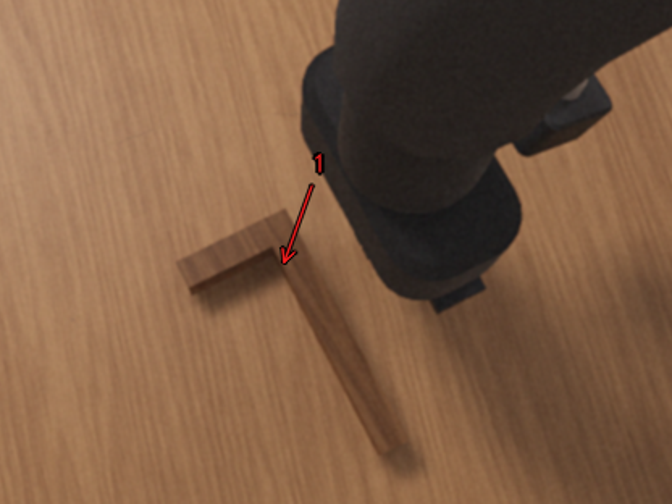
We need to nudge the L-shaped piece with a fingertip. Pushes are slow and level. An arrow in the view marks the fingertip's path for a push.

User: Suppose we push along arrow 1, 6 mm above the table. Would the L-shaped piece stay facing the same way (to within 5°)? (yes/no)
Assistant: no
